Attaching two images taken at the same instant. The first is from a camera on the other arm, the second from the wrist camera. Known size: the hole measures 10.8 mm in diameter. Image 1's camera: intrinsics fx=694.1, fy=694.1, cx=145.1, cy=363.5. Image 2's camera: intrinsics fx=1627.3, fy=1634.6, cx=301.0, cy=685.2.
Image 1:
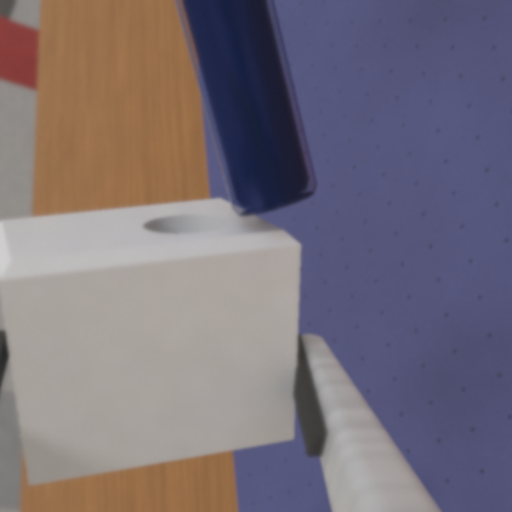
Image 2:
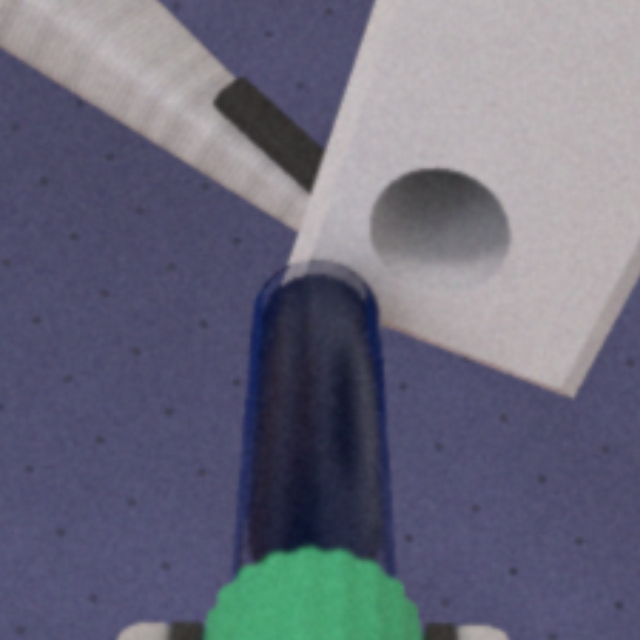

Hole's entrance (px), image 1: (185, 223)
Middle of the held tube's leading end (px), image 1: (276, 204)
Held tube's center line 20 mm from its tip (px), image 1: (230, 26)
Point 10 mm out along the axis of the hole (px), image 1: (183, 140)
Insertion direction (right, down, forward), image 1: [0.05, 0.91, 0.40]
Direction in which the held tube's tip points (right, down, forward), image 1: [0.30, 0.91, 0.29]
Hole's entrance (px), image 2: (439, 233)
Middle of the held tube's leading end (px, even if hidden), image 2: (316, 315)
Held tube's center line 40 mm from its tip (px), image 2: (313, 614)
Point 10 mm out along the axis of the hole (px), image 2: (415, 309)
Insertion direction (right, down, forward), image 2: [0.23, -0.72, 0.65]
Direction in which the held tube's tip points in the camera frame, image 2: [0.01, -0.62, 0.79]
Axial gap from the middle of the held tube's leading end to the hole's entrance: 3 mm
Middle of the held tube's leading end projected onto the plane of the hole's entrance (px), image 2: (323, 296)
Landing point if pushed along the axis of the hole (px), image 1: (275, 226)
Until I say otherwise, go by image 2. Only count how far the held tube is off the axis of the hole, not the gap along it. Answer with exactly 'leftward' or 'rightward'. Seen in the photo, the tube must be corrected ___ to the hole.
rightward
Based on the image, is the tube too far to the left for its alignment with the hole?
Yes
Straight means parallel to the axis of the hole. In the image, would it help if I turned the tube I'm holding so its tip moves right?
Yes
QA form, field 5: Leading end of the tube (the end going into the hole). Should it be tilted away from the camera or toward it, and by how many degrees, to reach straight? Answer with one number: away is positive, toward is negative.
-13°
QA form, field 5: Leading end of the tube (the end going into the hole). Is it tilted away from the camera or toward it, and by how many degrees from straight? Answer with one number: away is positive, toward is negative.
13°
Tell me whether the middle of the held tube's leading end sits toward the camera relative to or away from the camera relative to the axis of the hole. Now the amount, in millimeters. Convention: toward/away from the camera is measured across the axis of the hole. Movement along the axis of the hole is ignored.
Away, 9 mm
